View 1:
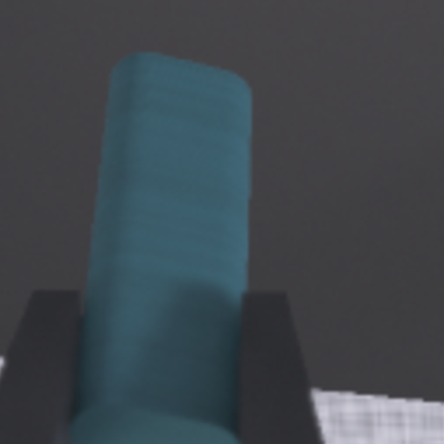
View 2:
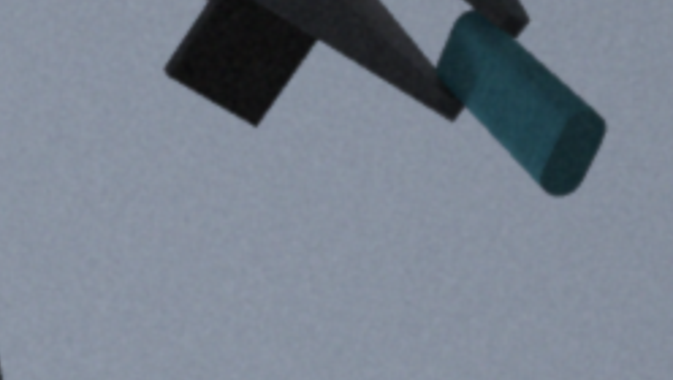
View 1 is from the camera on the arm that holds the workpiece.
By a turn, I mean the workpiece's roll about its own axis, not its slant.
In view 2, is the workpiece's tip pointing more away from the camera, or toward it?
toward
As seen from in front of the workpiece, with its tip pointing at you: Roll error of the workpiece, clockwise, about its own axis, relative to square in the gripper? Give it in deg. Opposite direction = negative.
-15
